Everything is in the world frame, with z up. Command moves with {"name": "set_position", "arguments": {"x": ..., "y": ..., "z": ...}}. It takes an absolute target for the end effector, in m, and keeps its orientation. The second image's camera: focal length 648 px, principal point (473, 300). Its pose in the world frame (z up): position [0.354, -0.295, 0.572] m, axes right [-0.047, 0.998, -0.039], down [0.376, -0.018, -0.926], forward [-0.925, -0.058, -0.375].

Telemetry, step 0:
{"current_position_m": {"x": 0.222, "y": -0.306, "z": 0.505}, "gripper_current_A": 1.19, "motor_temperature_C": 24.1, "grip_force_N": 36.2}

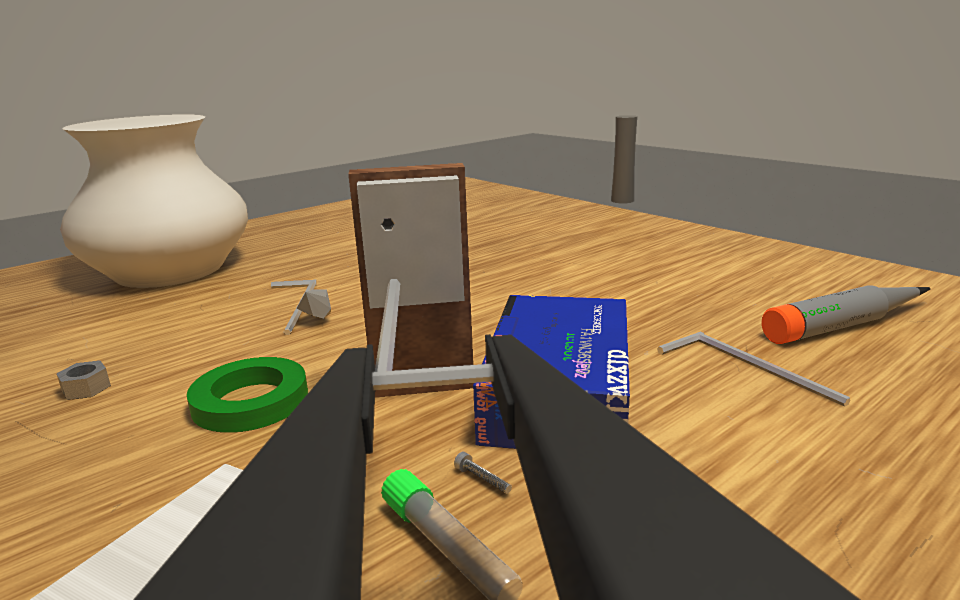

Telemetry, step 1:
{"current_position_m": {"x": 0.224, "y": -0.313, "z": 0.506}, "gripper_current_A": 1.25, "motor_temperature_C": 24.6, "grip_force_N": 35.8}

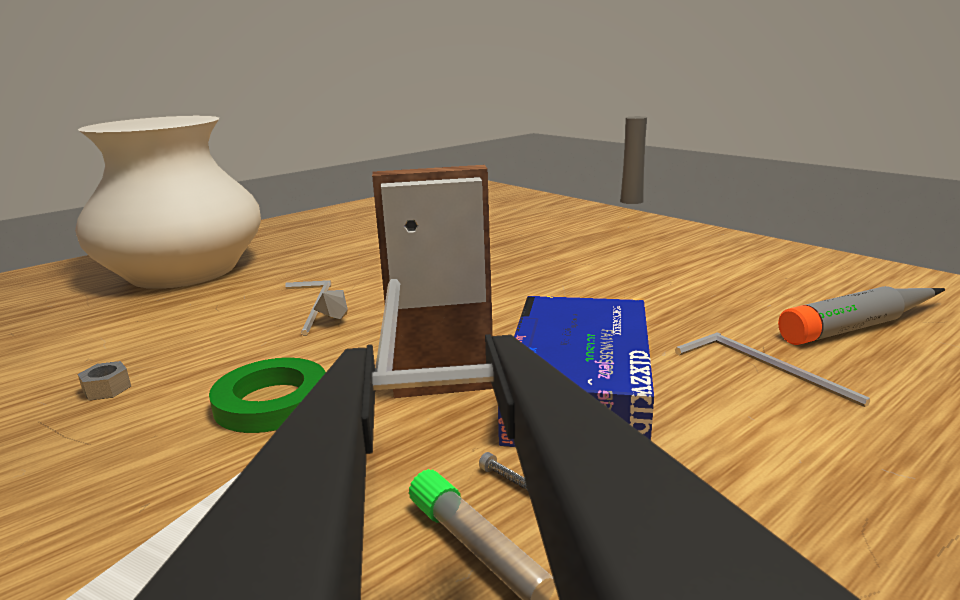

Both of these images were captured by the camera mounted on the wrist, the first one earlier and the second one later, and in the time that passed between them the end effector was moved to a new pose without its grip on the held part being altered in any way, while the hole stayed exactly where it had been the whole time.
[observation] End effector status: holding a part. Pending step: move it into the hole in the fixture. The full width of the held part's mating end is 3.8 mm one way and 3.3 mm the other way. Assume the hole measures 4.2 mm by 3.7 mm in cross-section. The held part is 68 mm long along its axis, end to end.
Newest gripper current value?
1.25 A
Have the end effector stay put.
{"name": "set_position", "arguments": {"x": 0.224, "y": -0.313, "z": 0.506}}
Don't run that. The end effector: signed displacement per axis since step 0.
{"x": 0.002, "y": -0.007, "z": 0.001}
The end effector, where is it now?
{"x": 0.224, "y": -0.313, "z": 0.506}
